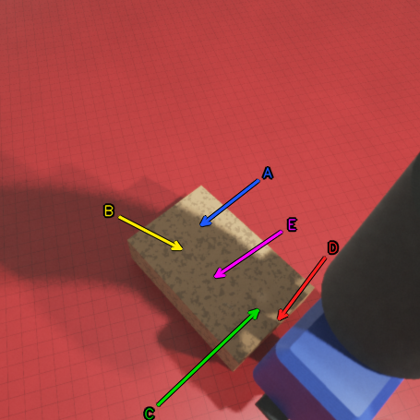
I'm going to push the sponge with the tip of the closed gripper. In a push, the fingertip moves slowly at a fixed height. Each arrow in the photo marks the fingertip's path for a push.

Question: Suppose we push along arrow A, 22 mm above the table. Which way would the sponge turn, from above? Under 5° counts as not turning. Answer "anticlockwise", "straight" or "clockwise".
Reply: anticlockwise

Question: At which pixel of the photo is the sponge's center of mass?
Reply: (215, 271)

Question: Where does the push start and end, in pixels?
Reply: From (258, 180) to (201, 224)
